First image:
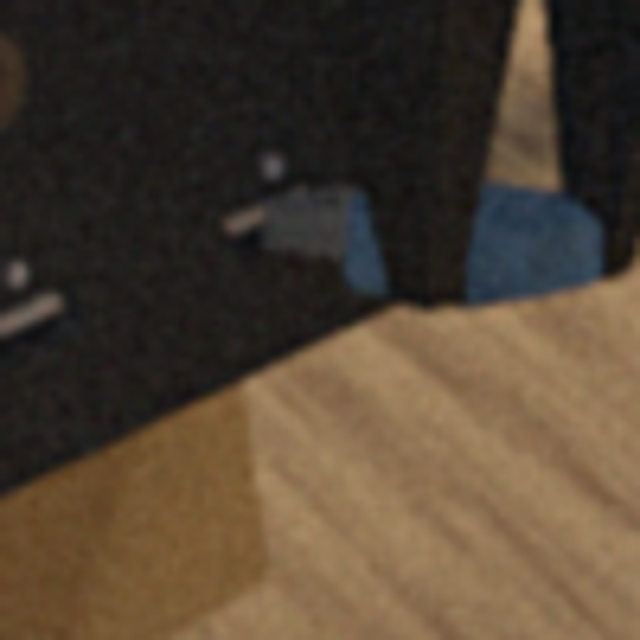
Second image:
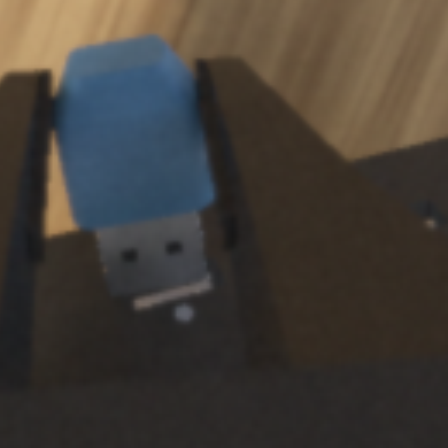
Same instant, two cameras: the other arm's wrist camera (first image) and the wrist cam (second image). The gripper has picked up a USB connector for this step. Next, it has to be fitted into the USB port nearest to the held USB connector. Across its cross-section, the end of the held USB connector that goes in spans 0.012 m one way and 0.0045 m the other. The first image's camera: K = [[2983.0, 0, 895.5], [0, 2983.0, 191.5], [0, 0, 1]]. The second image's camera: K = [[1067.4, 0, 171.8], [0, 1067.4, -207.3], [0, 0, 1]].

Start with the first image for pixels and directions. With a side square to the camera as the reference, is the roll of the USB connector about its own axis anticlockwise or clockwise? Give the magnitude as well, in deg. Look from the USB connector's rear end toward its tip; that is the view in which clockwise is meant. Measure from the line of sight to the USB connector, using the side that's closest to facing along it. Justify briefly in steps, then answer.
Across its tip, its midline runs from (302, 238) to (302, 192)
Square to the camera, that would run from (298, 238) to (306, 192)
So it's rolled about 13° anticlockwise
Answer: Anticlockwise, 13°
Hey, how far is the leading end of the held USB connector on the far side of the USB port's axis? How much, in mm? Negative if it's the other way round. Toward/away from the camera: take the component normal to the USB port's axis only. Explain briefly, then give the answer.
The first image: tip at (302, 215), USB port at (277, 220)
The second image: tip at (158, 276), USB port at (171, 283)
Let g be the gap along the axis, d the offset away from the first image's camera, and s the offset downward in the first image
s ≈ -0.9 mm
In the first image it looks 2.2 mm out along the axis: 0.71 g + 0.71 d = 2.2
In the second image it looks -1.5 mm across the axis (right is positive): -0.97 d + 0.26 s = -1.5
Solving: g = 1.8 mm, d = 1.3 mm
Answer: 1.3
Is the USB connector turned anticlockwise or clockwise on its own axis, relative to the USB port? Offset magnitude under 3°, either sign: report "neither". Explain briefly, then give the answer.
Across its tip, its midline runs from (302, 238) to (302, 192)
Matched to the USB port, that would run from (305, 237) to (299, 193)
So it's rolled about 12° clockwise
Answer: Clockwise
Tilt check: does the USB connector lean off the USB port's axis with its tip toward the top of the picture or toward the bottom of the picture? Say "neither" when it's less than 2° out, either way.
Down
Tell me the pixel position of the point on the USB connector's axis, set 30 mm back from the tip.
(556, 256)
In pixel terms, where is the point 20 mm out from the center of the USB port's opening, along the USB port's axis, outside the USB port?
(430, 254)
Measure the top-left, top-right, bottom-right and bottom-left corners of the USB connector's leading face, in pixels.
(260, 199), (344, 185), (343, 230), (259, 246)
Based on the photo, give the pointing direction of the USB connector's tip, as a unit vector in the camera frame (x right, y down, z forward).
[-0.87, -0.12, 0.49]
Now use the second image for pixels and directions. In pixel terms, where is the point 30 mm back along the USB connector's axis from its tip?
(117, 64)
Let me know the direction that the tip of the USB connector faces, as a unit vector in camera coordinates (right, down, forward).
[0.15, 0.94, 0.32]
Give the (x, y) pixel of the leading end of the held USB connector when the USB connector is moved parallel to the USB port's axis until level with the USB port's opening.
(159, 287)
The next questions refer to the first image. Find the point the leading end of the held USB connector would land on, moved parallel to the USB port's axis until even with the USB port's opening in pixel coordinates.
(289, 212)
